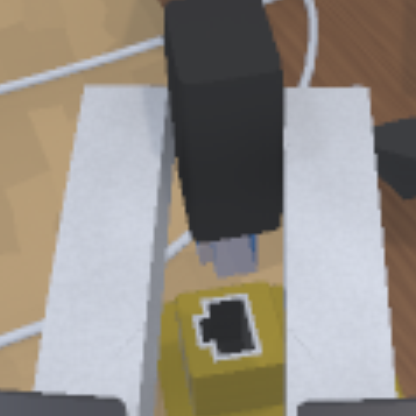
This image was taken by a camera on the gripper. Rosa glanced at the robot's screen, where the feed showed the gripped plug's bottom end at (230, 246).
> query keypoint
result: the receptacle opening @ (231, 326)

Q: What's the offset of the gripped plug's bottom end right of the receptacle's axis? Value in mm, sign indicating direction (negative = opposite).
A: 0.1

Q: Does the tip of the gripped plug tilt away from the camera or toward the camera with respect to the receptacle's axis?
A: Away

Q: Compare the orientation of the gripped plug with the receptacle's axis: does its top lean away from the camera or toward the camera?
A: Toward

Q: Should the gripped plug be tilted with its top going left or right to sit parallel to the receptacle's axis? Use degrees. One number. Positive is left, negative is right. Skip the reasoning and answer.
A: -1.1
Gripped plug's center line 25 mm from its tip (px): (226, 155)
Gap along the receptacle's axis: 25.4 mm
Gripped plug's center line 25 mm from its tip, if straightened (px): (229, 145)
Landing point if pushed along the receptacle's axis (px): (231, 326)
